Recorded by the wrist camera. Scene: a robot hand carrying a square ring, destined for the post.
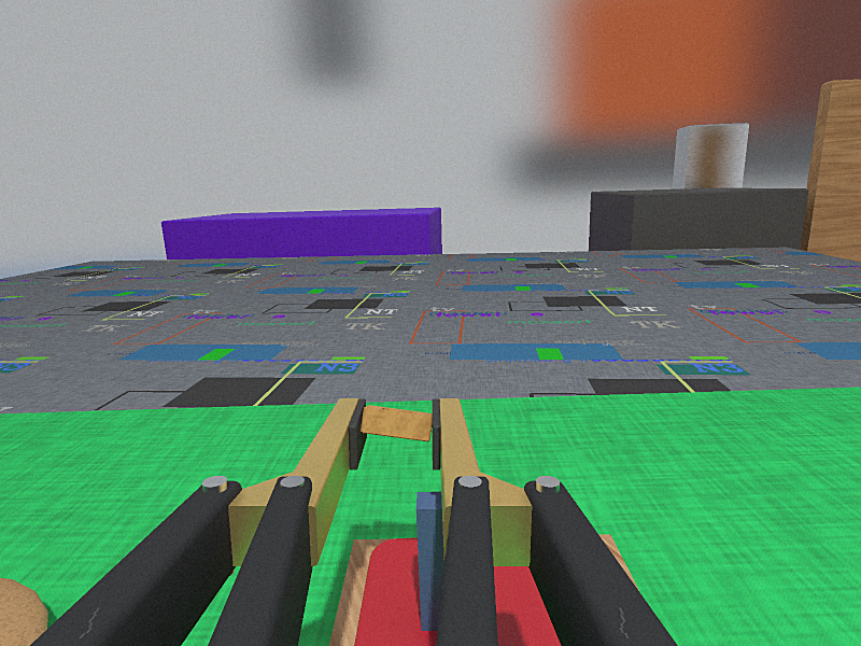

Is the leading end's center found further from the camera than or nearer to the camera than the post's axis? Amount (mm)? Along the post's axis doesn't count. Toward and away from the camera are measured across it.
11 mm further
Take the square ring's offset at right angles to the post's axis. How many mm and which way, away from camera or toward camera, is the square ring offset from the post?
11 mm away from the camera.
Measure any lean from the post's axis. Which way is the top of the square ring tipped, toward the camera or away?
away
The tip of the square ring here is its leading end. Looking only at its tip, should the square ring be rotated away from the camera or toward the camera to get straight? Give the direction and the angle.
Away from the camera, 21.2°
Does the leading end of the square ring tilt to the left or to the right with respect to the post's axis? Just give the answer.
Left
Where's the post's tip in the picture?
(431, 500)
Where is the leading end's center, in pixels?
(396, 434)
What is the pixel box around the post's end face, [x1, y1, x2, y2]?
[416, 491, 447, 509]
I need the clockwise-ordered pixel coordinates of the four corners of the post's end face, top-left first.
(417, 492), (446, 491), (447, 508), (416, 509)
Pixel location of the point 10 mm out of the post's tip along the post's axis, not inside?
(430, 468)
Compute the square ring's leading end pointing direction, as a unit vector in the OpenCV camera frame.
[-0.13, 0.98, -0.12]
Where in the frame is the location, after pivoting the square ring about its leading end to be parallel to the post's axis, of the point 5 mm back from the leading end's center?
(395, 418)
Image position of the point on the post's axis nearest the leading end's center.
(429, 450)
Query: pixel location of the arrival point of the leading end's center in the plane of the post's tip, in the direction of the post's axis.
(398, 481)
